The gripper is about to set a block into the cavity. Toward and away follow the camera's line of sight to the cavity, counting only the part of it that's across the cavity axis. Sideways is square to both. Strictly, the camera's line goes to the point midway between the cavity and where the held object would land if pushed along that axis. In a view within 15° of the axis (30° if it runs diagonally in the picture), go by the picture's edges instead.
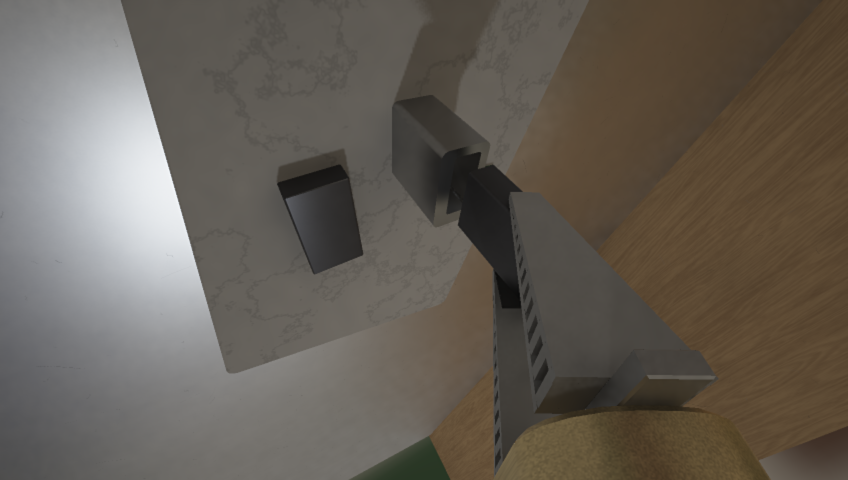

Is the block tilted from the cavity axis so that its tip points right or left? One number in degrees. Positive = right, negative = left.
0.5
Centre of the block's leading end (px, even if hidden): x=474, y=196
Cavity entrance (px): x=462, y=185
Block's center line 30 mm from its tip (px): x=506, y=230
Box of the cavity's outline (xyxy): [445, 151, 481, 215]
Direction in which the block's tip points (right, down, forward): [-0.48, -0.68, 0.55]
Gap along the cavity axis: 11.9 mm
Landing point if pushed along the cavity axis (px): x=463, y=185
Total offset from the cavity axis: 0.3 mm
